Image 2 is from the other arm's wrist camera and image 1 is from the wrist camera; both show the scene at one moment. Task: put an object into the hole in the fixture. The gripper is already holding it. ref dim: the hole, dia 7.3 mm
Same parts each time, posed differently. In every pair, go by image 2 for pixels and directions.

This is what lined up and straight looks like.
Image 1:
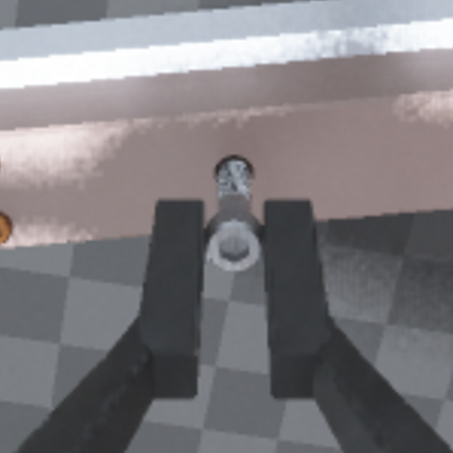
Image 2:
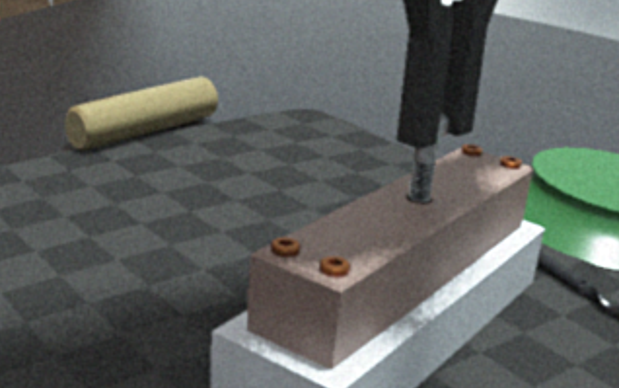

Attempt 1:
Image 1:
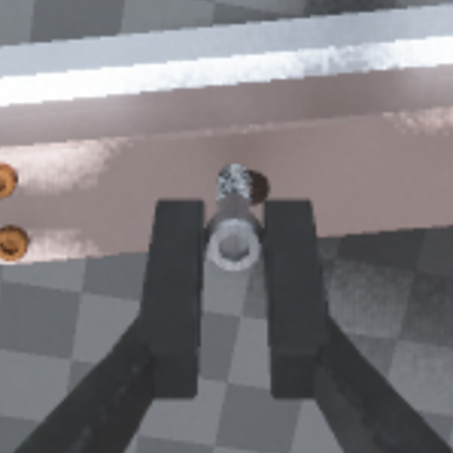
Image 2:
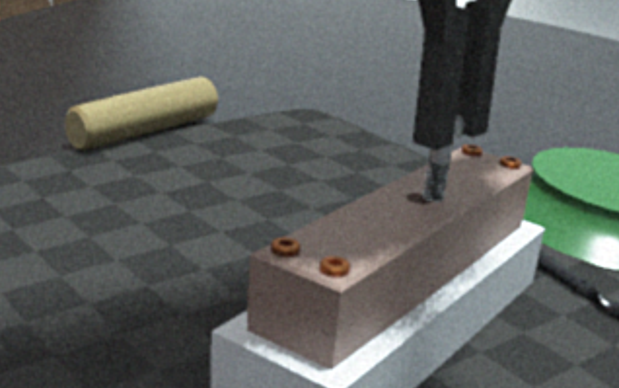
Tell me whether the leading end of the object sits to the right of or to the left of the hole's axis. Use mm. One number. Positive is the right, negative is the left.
3.5
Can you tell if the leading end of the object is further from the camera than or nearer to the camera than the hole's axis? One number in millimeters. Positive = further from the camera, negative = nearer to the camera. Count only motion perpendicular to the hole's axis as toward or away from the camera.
1.3

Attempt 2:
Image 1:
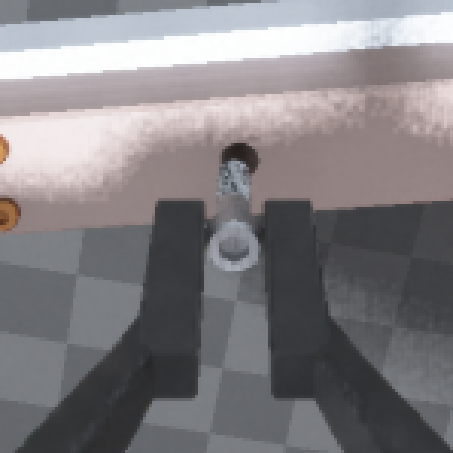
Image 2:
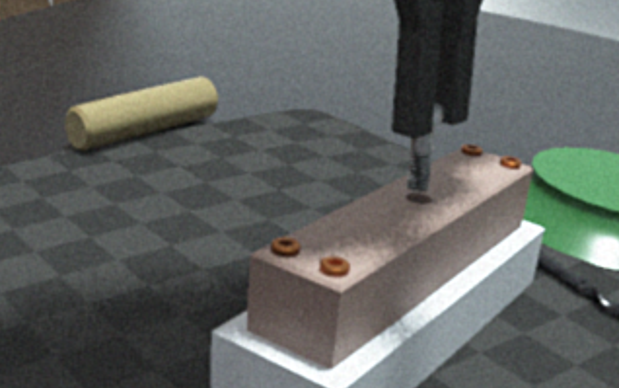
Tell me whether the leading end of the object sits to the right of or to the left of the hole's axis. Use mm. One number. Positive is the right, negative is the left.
-0.8
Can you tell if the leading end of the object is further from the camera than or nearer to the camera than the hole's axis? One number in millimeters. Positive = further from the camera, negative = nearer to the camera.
1.6

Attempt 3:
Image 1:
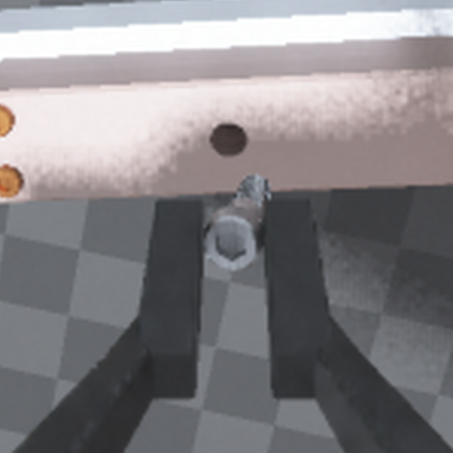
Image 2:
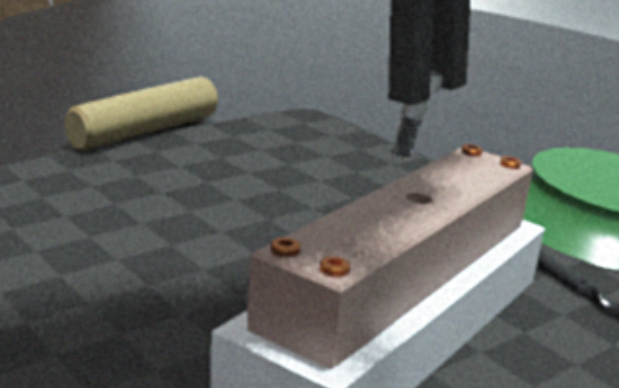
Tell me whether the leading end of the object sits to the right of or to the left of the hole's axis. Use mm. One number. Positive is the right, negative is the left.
-6.3
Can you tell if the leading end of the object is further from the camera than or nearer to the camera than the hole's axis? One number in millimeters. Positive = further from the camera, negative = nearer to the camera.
-3.0

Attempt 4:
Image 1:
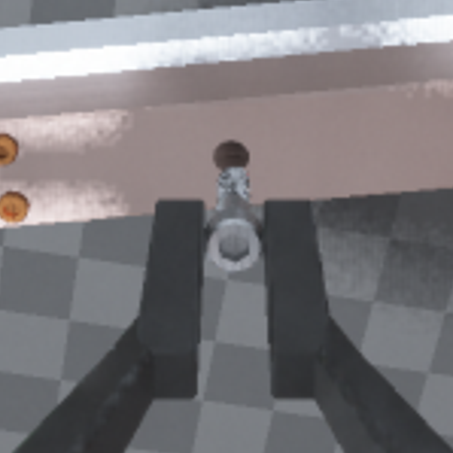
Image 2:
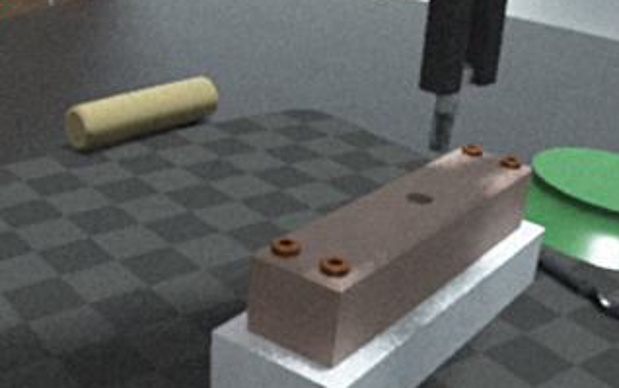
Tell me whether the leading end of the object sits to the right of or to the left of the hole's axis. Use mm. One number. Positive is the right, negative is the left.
2.8
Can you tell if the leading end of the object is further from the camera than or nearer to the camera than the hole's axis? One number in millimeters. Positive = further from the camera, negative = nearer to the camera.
-2.3
